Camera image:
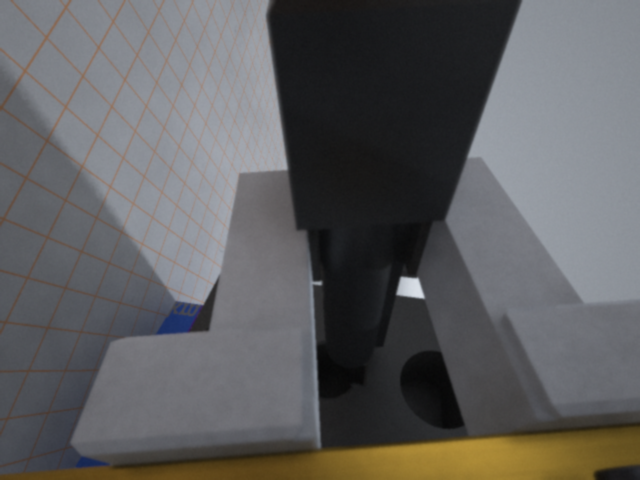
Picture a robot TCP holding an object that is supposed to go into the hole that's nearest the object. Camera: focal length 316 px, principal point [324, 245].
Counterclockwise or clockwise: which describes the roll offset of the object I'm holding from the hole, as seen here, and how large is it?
Counterclockwise, 14.1°.
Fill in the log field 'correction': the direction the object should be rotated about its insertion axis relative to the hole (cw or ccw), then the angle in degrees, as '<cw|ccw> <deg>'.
cw 14.1
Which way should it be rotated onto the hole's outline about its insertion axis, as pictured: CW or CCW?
CW
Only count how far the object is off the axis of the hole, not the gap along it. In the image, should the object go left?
Yes
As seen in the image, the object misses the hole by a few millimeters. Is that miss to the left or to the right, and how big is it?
To the right, 7.2 mm
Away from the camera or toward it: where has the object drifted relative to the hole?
Away from it
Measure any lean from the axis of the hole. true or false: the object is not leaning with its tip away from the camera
false
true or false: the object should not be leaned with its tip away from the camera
true
